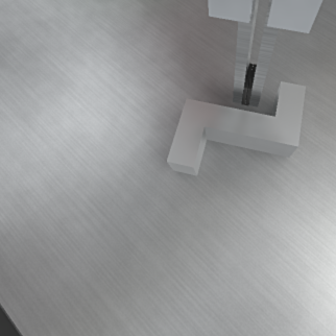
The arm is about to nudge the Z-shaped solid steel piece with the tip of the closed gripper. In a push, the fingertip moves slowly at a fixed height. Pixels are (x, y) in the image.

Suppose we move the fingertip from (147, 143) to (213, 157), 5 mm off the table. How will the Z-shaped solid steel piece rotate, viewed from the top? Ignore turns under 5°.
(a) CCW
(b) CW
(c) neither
a
